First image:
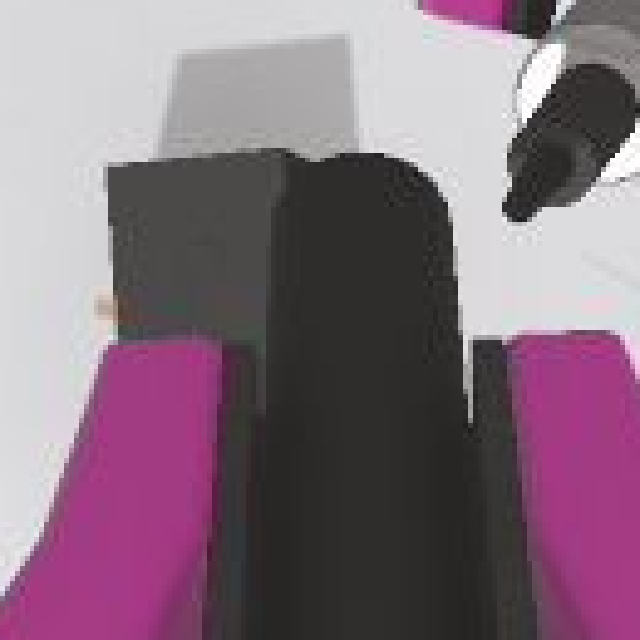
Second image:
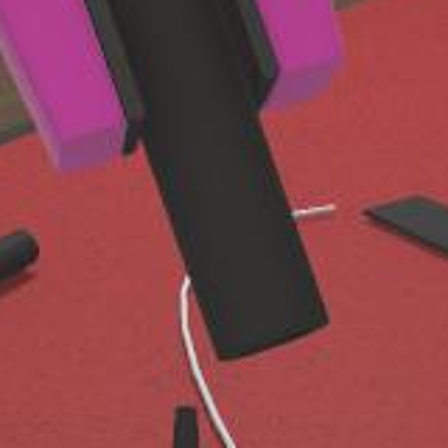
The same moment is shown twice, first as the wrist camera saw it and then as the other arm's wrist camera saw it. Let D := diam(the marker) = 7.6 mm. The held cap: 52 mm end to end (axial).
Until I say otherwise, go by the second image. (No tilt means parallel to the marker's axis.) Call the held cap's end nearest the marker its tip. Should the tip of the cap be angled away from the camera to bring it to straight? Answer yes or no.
yes

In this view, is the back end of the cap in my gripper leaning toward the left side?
Yes

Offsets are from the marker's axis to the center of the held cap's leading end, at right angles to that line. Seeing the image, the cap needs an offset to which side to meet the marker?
The left

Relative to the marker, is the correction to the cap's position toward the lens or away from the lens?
Toward the lens

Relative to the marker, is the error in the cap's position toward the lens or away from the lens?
Away from the lens
